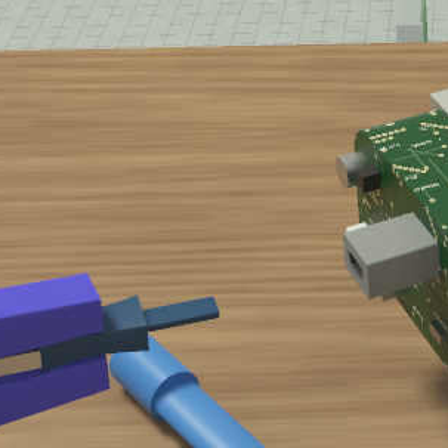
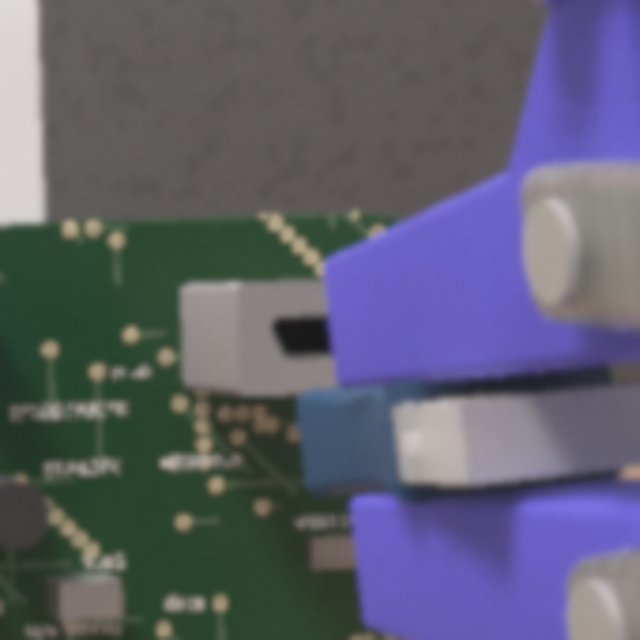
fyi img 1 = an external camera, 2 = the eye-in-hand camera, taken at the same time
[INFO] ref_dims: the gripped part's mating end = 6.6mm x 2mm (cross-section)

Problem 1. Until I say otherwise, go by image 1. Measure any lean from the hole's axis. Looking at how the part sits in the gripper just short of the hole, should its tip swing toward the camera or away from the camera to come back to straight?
Its tip should swing 2.7° away from the camera.
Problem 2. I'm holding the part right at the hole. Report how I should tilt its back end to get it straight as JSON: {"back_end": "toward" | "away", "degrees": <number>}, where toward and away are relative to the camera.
{"back_end": "toward", "degrees": 2.7}
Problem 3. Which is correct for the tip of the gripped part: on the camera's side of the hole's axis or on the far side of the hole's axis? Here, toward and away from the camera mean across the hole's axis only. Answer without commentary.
Far side
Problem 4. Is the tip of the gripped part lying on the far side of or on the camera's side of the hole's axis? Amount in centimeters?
1.04 cm to the far side
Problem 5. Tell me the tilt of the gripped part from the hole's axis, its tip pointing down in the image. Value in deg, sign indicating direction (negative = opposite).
+6.0
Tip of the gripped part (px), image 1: (216,307)
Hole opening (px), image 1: (355,266)
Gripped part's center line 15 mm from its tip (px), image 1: (144,322)
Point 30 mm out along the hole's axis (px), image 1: (218,308)
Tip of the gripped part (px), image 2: (342,434)
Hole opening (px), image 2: (319,336)
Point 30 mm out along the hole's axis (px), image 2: (465,340)
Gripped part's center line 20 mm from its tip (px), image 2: (422,433)
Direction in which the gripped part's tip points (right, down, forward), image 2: [-0.06, 0.05, 1.00]
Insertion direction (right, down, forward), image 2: [-0.17, 0.00, 0.99]
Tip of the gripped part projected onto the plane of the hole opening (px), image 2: (221,417)
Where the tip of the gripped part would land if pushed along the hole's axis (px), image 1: (343,268)
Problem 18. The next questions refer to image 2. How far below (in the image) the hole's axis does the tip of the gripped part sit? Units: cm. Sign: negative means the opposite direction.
+0.70
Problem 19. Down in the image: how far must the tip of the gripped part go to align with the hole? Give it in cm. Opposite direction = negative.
-0.70
